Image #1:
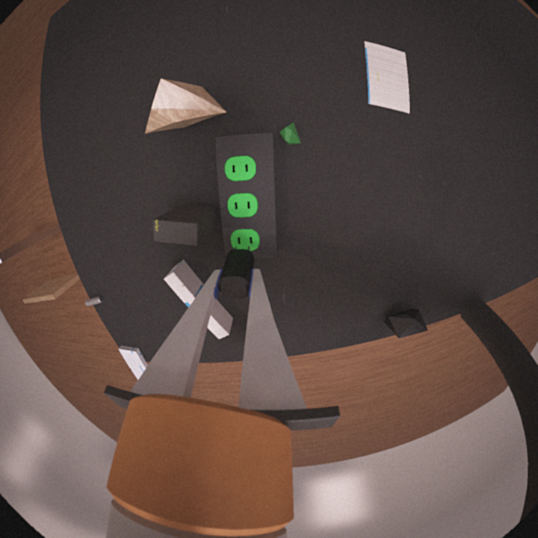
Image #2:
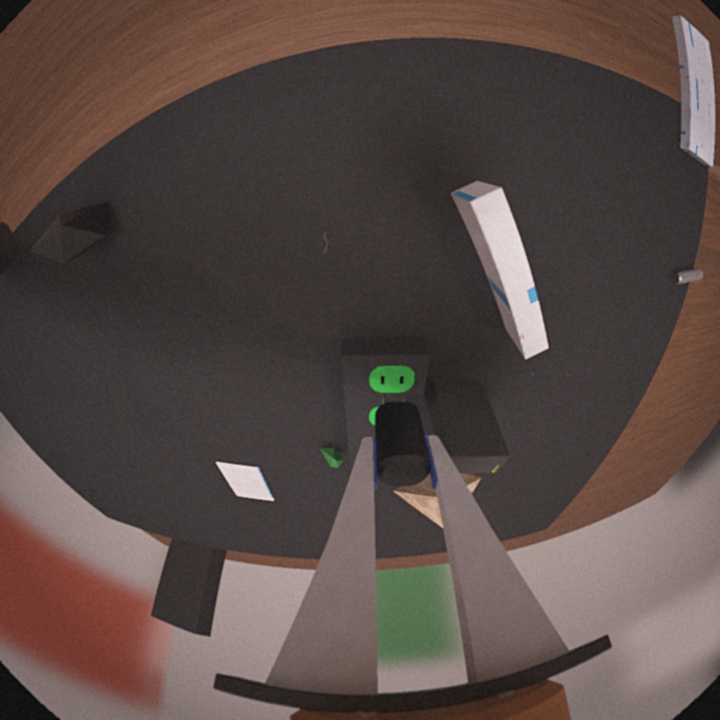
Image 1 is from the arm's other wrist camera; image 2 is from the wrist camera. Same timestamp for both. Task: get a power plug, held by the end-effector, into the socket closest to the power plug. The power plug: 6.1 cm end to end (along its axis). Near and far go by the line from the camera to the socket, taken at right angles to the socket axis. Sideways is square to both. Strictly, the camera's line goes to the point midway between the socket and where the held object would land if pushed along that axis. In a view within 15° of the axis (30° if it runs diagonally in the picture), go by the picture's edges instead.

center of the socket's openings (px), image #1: (245, 240)
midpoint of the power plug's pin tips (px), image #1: (242, 249)
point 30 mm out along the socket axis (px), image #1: (241, 251)
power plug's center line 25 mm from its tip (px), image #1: (239, 263)
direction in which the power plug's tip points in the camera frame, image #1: [0.00, -0.54, 0.84]
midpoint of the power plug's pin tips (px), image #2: (394, 397)
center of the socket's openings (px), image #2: (392, 380)
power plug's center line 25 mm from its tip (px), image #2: (397, 424)
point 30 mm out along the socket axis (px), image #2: (395, 413)
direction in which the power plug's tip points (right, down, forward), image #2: [0.00, -0.44, 0.90]
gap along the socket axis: 19 mm
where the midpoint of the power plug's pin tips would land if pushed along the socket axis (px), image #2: (392, 377)
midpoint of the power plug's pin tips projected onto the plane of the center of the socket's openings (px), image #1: (245, 242)

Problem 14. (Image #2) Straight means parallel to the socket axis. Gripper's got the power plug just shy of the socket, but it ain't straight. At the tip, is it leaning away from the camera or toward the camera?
Away

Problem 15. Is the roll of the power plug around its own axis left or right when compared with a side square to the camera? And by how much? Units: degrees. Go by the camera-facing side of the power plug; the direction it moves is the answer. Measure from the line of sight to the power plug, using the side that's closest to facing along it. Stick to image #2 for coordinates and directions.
9° right

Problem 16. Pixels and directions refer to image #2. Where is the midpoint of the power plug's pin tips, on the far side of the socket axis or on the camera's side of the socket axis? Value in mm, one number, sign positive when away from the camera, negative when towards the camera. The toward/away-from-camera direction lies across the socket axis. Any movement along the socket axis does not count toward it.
-2

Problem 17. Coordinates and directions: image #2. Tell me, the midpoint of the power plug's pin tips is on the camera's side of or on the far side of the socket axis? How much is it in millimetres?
2 mm to the camera's side

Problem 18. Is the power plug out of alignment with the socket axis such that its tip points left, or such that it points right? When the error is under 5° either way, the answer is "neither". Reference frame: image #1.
neither

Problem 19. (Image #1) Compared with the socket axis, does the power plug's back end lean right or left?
right

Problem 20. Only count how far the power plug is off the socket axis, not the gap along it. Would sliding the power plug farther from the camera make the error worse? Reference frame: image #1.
Yes
